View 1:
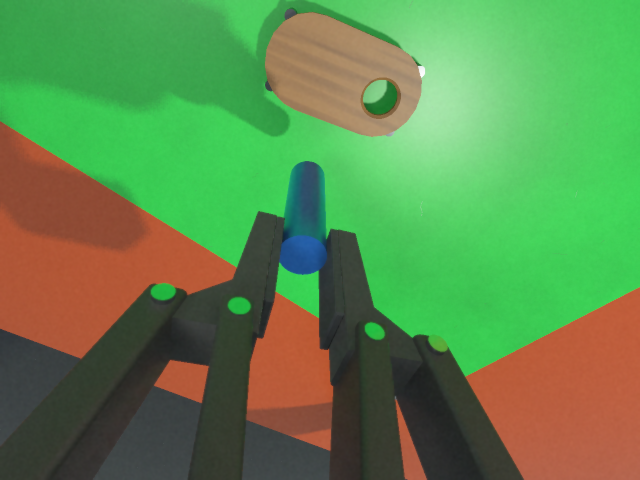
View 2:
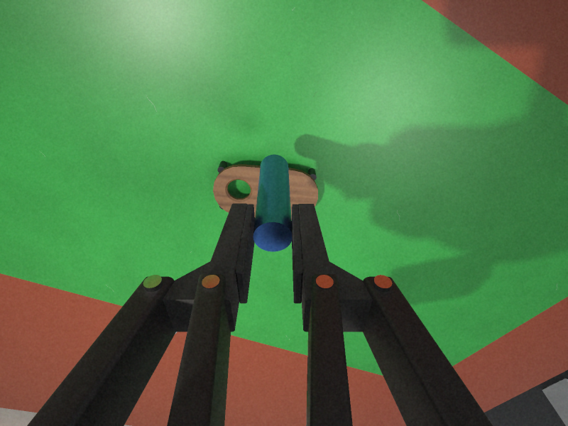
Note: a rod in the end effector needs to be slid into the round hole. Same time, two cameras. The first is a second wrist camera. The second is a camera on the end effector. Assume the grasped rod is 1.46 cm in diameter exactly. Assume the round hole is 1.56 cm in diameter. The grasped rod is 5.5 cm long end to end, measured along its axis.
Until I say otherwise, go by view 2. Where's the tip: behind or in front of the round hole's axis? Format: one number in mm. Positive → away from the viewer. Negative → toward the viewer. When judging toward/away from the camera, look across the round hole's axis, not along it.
-36
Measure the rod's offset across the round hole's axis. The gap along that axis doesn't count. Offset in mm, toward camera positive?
36 mm
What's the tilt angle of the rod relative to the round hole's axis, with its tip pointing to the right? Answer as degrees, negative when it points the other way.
-1
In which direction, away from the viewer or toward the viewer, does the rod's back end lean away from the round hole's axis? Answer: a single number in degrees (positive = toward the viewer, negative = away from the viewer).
-1
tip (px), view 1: [307, 177]
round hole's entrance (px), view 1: [380, 98]
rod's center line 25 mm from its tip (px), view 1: [305, 206]
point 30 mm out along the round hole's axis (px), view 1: [392, 119]
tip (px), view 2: [274, 167]
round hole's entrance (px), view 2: [238, 190]
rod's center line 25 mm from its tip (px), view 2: [273, 193]
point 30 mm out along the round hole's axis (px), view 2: [232, 217]
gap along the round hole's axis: 30 mm
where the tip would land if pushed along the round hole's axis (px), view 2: [275, 145]
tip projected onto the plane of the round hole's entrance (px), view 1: [308, 150]
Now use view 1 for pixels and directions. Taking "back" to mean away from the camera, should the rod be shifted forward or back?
forward
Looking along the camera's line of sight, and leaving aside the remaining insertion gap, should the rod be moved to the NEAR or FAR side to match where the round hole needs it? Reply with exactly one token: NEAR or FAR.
NEAR
